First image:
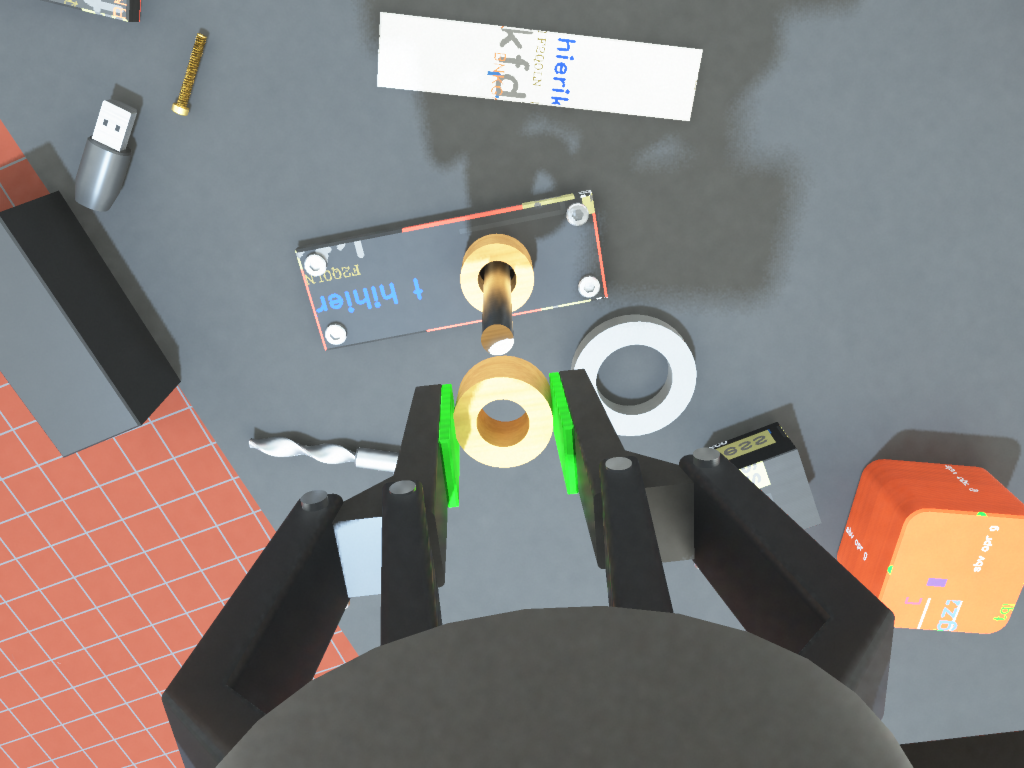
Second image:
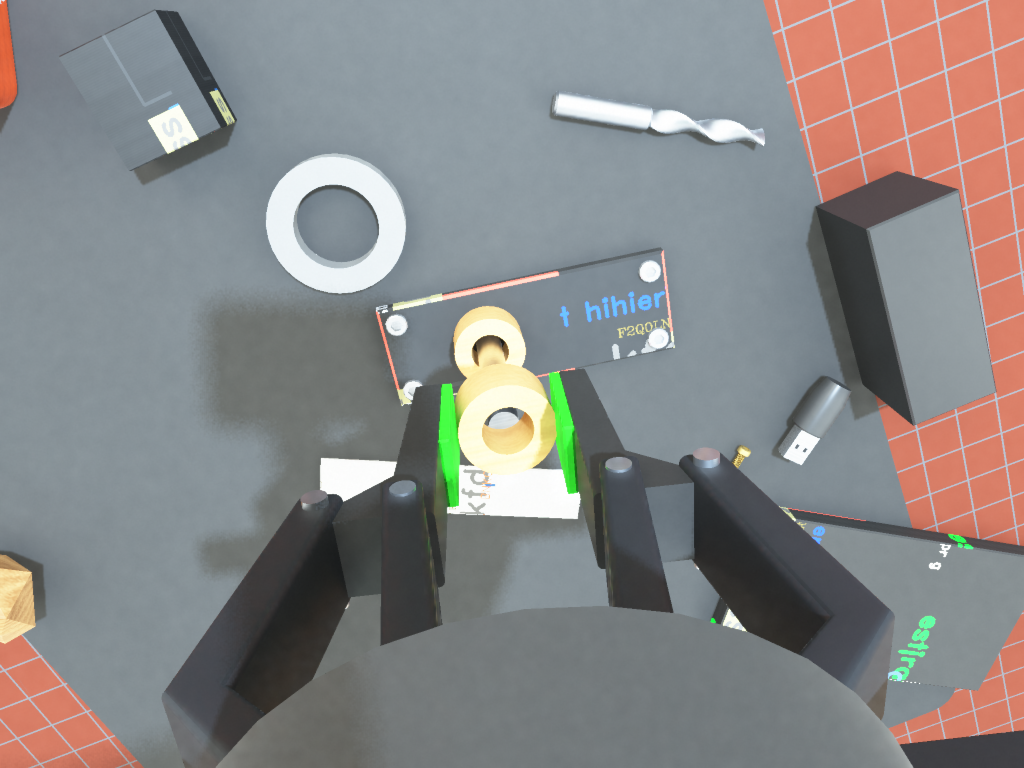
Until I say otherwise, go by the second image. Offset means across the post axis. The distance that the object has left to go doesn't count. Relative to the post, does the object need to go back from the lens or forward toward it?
Back from the lens, 10.8 mm.
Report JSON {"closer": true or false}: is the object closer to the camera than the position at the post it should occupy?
{"closer": true}
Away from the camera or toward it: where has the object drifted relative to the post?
Toward it
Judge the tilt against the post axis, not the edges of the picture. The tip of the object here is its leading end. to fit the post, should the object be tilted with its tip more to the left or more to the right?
right
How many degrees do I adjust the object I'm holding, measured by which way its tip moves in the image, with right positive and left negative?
2°
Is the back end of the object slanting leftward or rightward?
It slants rightward.
